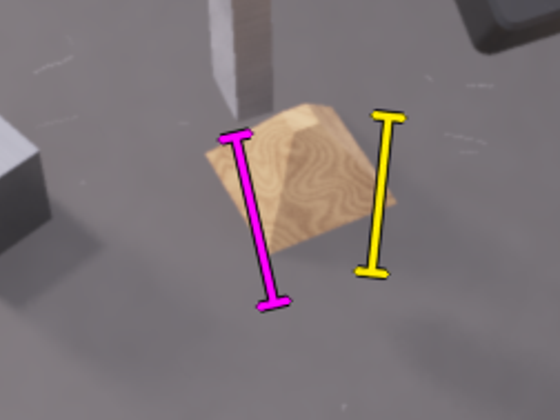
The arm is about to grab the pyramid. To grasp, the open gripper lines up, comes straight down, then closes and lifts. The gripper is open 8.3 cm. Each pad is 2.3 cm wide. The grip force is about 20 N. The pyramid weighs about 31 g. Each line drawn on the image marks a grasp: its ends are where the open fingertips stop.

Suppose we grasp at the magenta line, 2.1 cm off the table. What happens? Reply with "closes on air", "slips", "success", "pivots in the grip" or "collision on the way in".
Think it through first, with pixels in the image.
Open fingertips: (235, 136) and (273, 303)
Way in: a finger hits the pyramid at (263, 123).
Answer: collision on the way in
